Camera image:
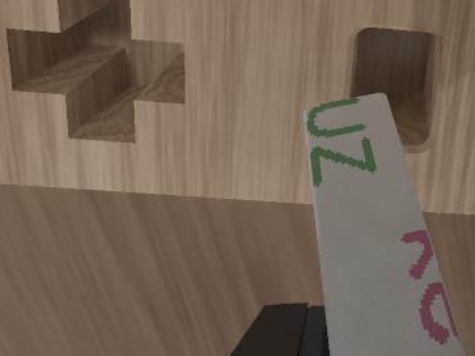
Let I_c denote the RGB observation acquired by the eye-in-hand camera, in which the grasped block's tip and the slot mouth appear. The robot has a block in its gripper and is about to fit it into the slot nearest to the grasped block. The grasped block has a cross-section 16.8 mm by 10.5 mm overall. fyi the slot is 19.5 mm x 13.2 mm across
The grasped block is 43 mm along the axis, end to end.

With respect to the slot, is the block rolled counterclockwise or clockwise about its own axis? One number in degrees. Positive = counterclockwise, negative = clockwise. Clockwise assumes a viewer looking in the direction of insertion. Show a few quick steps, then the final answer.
Across its tip, its midline runs from [308, 150] to [386, 133]
Matched to the slot, that would run from [308, 146] to [386, 136]
So it's rolled about 8° counterclockwise
Answer: 8
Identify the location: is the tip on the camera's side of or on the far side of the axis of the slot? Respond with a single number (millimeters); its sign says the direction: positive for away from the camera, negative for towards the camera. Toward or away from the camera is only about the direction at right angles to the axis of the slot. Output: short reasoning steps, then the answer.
Tip at [348, 141], slot at [393, 91]
Gap along the axis ≈ 9.2 mm
Pushed straight in, it lands at [353, 104]
Its miss has a component of 15.4 px away from the camera
Scale that way ≈ 5.89 px/mm
Offset = 15.4 / 5.89 = 2.6 mm
Answer: 2.6
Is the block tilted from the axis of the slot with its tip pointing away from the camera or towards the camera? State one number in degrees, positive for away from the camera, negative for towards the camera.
-16
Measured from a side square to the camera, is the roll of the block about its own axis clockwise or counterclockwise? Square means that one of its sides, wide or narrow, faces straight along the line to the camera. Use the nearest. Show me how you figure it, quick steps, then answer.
Across its tip, its midline runs from [308, 150] to [386, 133]
Square to the camera, that would run from [308, 152] to [386, 131]
So it's rolled about 5° clockwise
Answer: clockwise
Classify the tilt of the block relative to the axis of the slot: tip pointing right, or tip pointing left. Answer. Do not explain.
left
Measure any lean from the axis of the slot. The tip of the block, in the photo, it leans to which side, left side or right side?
left
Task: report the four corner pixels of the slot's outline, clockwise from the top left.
[355, 28], [445, 36], [429, 150], [344, 144]
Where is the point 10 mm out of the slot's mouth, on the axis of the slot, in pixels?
[393, 130]
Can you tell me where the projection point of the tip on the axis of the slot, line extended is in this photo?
[393, 127]
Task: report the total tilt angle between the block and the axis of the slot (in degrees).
22 degrees
